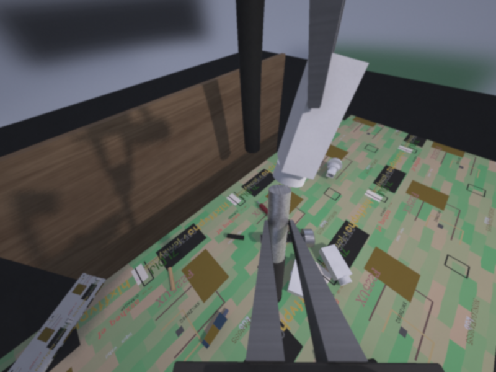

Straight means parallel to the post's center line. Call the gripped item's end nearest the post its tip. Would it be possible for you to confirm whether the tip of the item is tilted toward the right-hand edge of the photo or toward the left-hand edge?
It is tilted toward the left-hand edge.

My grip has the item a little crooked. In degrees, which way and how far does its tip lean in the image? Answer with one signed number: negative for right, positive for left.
15°

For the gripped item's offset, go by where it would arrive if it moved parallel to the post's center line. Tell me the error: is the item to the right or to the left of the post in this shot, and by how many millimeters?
To the right, 4.9 millimeters

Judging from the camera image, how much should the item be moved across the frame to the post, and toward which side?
4.9 mm toward the left

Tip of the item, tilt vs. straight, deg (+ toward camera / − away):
-3°

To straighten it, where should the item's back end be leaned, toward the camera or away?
It should be leaned away from the camera.
